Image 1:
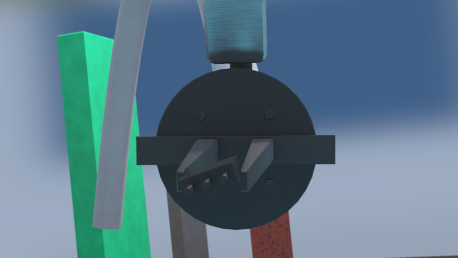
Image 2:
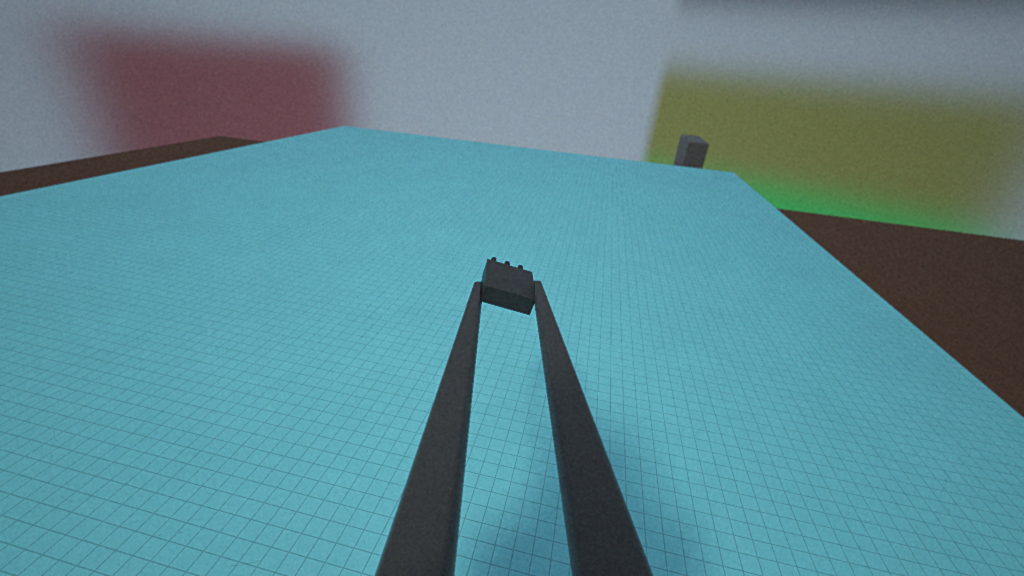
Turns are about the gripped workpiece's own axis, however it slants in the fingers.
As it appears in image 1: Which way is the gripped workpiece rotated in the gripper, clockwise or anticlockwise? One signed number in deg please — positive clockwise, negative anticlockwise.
-19
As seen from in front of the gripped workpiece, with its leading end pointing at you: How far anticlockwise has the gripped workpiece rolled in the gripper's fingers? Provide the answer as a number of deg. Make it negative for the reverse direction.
+19
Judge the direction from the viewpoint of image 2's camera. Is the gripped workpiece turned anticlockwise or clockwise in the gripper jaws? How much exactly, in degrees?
19° clockwise
